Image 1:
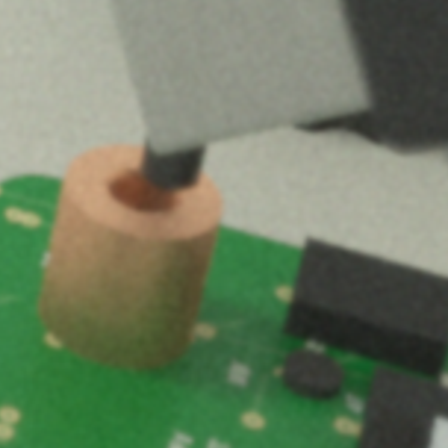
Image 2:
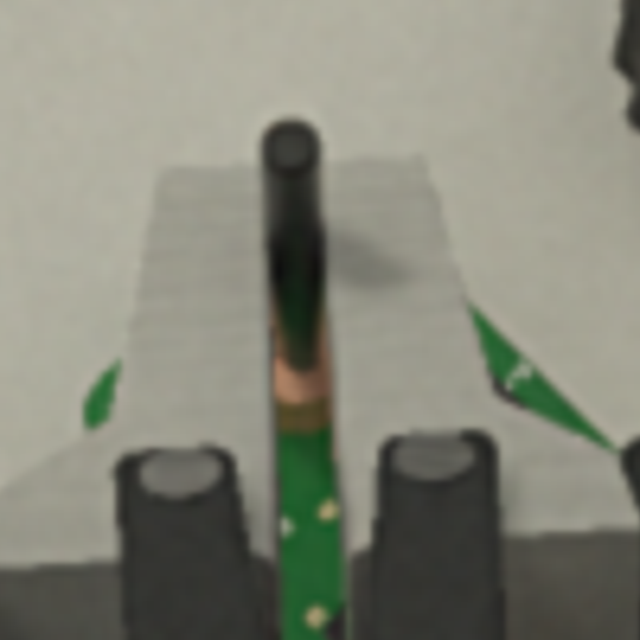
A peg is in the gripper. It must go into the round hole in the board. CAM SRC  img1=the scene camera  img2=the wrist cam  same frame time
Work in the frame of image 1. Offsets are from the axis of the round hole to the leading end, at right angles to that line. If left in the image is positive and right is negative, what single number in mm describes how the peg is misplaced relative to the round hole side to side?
-1.3 mm
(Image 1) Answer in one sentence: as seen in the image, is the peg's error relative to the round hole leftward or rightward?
Its error is rightward.
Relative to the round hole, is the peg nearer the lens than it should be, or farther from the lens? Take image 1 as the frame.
Nearer
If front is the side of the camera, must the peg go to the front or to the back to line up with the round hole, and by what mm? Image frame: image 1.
To the back, 0.9 mm.
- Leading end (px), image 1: (167, 179)
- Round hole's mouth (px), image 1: (143, 190)
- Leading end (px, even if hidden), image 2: (301, 351)
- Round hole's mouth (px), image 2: (297, 339)
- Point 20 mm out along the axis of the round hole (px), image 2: (292, 265)
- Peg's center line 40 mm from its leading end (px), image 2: (292, 186)
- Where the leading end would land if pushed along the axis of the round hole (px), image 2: (301, 358)
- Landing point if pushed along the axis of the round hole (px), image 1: (162, 203)
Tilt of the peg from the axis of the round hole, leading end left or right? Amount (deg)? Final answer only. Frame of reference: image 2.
0°
